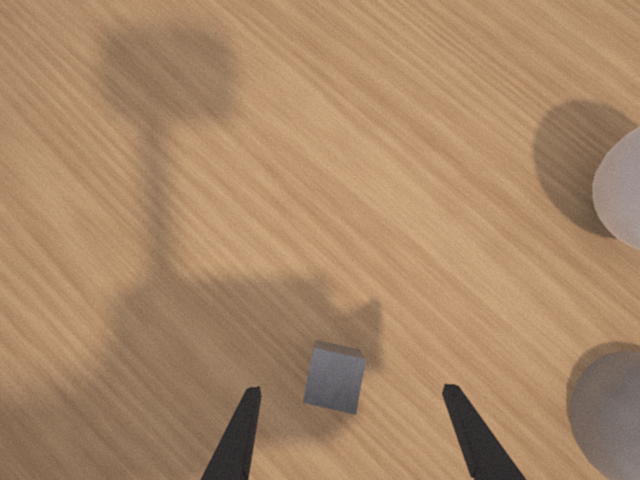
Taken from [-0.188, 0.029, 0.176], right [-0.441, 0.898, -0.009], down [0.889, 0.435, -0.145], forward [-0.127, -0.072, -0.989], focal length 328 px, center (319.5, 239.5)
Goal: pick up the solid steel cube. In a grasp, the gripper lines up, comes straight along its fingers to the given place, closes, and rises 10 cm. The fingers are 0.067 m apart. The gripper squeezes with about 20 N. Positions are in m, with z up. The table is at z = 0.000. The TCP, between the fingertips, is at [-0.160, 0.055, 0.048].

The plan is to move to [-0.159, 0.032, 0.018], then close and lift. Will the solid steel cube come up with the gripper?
Yes.
